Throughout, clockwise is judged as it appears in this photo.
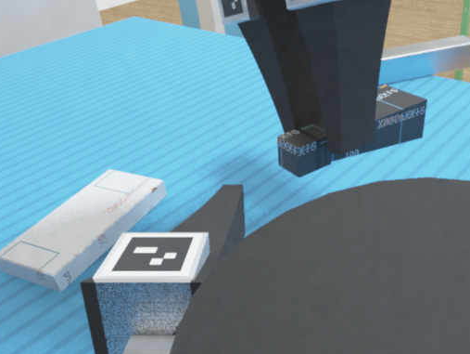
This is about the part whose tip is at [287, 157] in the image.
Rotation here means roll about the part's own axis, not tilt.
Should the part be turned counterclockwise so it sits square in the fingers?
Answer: yes
